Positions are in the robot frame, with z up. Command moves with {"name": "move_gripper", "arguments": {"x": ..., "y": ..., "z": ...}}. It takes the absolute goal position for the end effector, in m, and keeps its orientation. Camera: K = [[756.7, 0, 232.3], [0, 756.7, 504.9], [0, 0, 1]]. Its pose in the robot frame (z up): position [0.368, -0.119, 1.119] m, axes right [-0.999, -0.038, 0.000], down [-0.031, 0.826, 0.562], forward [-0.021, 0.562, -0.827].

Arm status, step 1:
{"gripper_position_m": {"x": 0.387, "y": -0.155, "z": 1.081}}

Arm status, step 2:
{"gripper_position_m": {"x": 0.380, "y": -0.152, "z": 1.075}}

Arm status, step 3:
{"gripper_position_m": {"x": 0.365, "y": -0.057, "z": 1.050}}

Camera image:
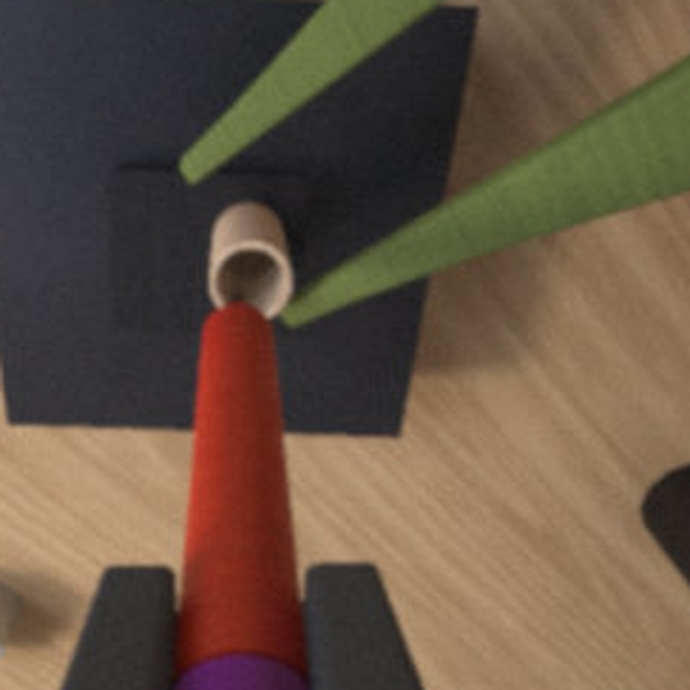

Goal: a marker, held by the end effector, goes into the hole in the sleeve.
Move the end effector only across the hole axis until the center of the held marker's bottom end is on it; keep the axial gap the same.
{"name": "move_gripper", "arguments": {"x": 0.362, "y": -0.057, "z": 1.050}}
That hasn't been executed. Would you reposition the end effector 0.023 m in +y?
{"name": "move_gripper", "arguments": {"x": 0.365, "y": -0.034, "z": 1.050}}
